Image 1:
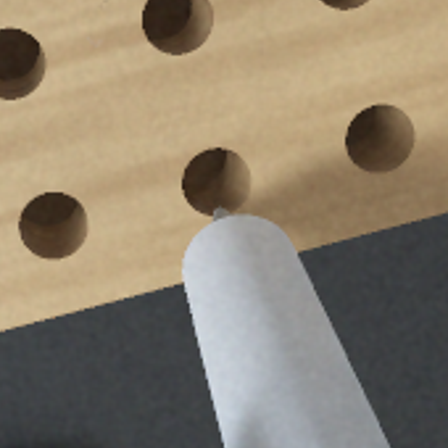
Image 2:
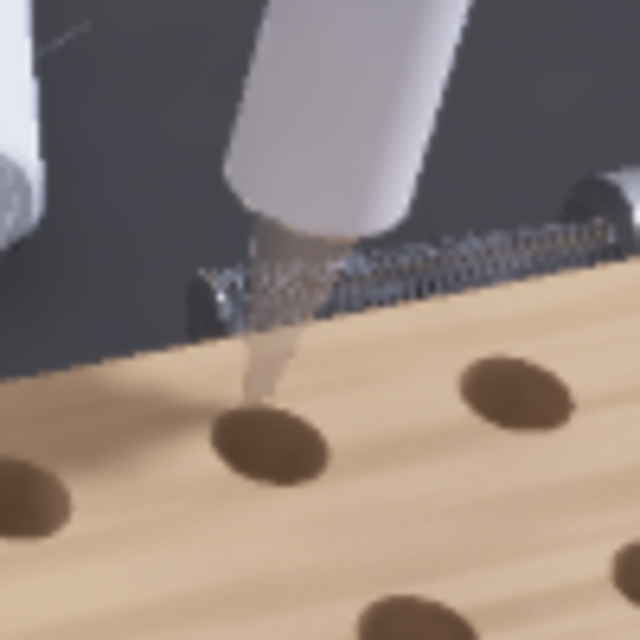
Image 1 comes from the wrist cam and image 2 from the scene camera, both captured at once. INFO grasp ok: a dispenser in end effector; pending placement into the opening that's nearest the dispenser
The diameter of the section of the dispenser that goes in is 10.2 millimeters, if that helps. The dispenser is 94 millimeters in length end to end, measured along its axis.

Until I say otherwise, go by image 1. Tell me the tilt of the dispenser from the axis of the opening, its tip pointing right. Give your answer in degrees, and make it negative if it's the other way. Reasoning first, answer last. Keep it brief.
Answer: Tip at (220, 213)
50 mm back along its center line: (274, 365)
If it were straight, that would be at (299, 321)
The difference has a component of 22.2 px left
At about 8.57 px/mm, that's 22.2 / 8.57 = 2.6 mm
Its rear end leans asin(2.6 / 50) = 3° that way, so its tip points right
Final answer: +3
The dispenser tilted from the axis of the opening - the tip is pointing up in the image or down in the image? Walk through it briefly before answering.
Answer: Tip at (220, 213)
50 mm back along its center line: (274, 365)
If it were straight, that would be at (299, 321)
The difference has a component of 45.0 px down in the image
At about 8.2 px/mm, that's 45.0 / 8.2 = 5.5 mm
Its rear end leans asin(5.5 / 50) = 6° that way, so its tip points up in the image
Final answer: Up
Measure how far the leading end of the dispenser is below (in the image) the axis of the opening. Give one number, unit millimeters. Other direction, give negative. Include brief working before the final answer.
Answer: Tip at (220, 213), opening at (216, 182)
Gap along the axis ≈ 1.2 mm
Pushed straight in, it lands at (218, 211)
Its miss has a component of 29.3 px down in the image
Scale that way ≈ 6.33 px/mm
Offset = 29.3 / 6.33 = 4.6 mm
Final answer: +4.6
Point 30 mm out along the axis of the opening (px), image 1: (258, 233)
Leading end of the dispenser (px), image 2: (254, 400)
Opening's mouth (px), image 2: (269, 445)
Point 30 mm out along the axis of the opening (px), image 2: (351, 161)
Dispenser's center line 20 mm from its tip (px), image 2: (311, 200)
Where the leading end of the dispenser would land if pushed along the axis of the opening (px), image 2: (251, 411)
